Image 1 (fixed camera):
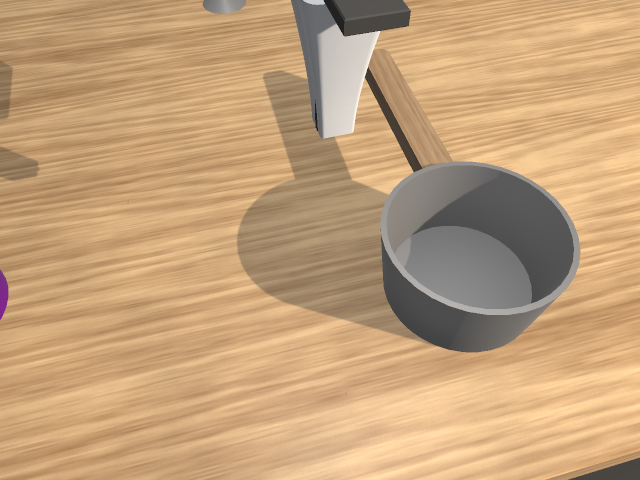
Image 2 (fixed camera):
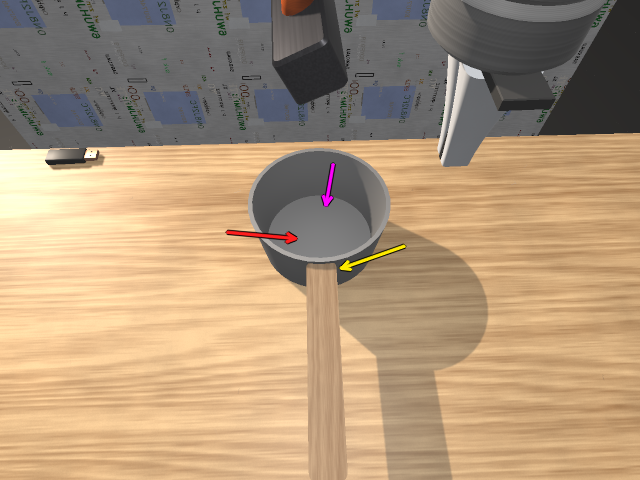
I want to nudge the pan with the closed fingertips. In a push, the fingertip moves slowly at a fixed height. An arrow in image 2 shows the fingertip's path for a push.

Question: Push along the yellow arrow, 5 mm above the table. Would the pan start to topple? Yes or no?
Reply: No
